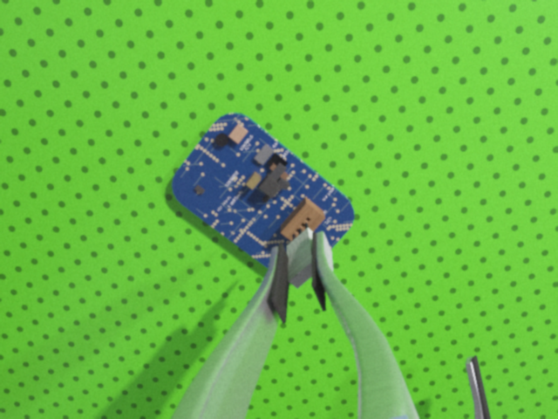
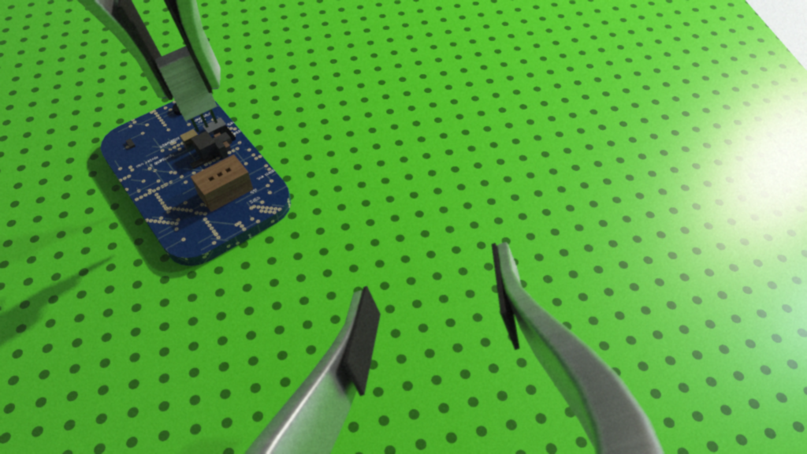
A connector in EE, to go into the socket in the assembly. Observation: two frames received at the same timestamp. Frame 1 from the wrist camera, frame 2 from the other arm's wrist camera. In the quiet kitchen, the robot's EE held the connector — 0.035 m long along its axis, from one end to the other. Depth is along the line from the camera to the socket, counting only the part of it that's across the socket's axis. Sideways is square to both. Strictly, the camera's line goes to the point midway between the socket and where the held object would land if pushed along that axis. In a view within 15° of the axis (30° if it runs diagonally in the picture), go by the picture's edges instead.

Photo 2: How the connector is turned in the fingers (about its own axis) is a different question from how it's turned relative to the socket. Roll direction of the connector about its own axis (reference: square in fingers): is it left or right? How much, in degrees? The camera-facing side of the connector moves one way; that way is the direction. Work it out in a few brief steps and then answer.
Across its tip, its midline runs from (196, 131) to (217, 121)
Square in the fingers, that would run from (195, 128) to (218, 124)
So it's rolled about 23° right
So: Right, 23°

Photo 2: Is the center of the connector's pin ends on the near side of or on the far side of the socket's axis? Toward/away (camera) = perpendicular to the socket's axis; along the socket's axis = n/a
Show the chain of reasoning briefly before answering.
Photo 2: tip at (206, 126), socket at (219, 174)
Photo 1: tip at (300, 229), socket at (302, 225)
Let g be the gap along the axis, d the offset away from photo 2's camera, and s the offset to the right in photo 2
s ≈ 1.4 mm
In photo 2 it looks 17.1 mm out along the axis: 0.69 g + 0.73 d = 17.1
In photo 1 it looks 1.5 mm out along the axis: 0.34 g - 0.83 d - 0.45 s = 1.5
Solving: g = 19.2 mm, d = 5.3 mm
So: Far side

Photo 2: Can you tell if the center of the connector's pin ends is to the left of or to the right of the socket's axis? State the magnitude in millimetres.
Right, 1.4 mm

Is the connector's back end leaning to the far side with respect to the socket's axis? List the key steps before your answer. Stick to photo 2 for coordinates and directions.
If it were straight, the connector would be seen about 48° from end-on
It's seen about 42° from end-on
Its back end leans 48 - 42 = 6° to the near side, so its tip points to the far side
So: No

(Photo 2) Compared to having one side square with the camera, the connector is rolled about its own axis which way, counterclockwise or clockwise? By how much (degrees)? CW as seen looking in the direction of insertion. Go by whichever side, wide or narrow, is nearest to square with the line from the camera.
Counterclockwise, 5°

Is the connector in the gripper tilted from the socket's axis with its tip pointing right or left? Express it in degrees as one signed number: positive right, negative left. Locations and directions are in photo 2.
4

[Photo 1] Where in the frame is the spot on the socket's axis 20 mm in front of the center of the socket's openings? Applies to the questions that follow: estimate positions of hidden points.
(305, 241)

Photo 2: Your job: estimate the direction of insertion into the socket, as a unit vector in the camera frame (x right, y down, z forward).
[0.01, 0.59, 0.81]

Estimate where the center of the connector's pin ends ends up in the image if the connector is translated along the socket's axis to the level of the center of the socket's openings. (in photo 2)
(219, 163)

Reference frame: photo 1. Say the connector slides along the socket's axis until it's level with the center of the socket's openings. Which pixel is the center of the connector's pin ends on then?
(298, 214)

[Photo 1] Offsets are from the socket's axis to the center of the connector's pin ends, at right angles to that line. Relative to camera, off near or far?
Near
